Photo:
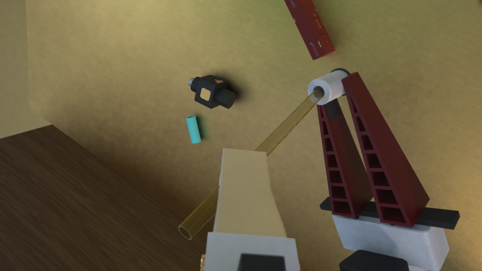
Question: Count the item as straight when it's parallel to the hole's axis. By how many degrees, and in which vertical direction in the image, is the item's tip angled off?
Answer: 12° up
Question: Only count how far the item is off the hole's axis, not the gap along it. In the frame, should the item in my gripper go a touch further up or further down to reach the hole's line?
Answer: up
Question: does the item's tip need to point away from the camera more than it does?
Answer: no
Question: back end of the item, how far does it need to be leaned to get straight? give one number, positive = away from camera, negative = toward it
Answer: +4°
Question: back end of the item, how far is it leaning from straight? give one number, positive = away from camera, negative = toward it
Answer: -4°
